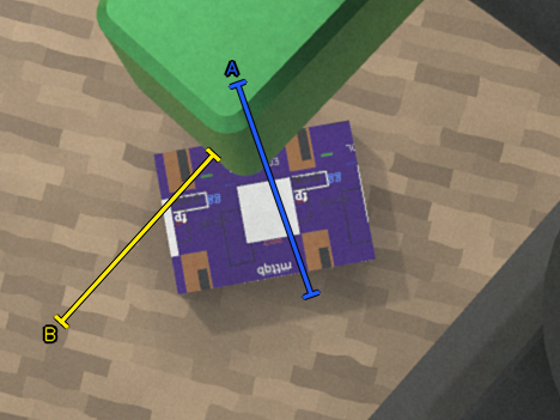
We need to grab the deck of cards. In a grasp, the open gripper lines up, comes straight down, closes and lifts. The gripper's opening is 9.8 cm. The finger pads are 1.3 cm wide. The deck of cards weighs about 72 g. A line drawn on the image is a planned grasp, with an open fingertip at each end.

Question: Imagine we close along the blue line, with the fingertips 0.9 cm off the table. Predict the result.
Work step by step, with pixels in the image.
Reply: Open fingertips: [237, 84] and [311, 294]
Way in: clear.
The fingers overlap it by 0.8 cm from their tips.
Width at the pads: 6.2 cm
Once gripped, the pads press on it about 5° from head-on.
Weight: about 72 g
Center of mass: [263, 208], 0.7 cm horizontally from the middle of where it's gripped
The pads can hold that.
Answer: It's held firmly, and lifts cleanly.
